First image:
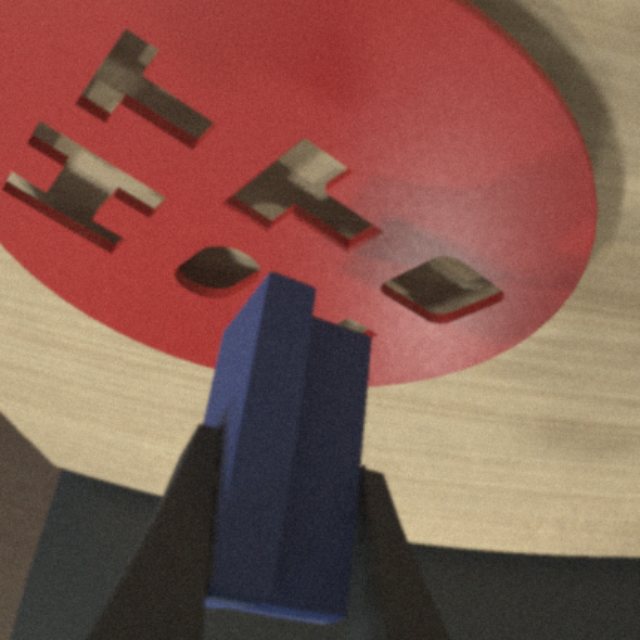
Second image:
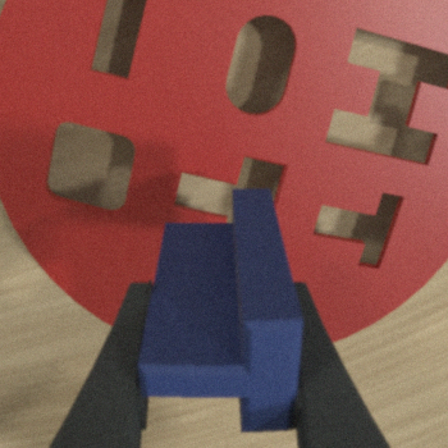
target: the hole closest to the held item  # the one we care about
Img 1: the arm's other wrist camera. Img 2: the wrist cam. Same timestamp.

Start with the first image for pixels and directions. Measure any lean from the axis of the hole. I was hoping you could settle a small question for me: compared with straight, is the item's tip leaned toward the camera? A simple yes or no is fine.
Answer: No

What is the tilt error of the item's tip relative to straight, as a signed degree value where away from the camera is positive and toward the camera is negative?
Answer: +3°

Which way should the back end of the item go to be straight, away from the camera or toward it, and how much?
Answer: Away from the camera, 3 degrees.

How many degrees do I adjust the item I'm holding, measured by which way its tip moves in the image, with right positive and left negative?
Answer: 3°

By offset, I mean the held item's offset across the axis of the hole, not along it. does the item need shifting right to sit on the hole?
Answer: no

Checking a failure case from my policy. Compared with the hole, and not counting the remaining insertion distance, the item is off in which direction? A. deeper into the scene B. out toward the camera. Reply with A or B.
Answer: A

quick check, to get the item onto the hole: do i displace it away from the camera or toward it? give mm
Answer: toward the camera, 1.9 mm

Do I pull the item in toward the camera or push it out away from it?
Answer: Pull it in toward the camera, 1.9 mm.

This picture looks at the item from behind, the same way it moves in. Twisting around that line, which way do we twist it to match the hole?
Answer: Clockwise.

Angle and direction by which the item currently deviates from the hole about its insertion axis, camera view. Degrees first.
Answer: 14° counterclockwise

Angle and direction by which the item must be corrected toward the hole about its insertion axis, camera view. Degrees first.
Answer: 14° clockwise
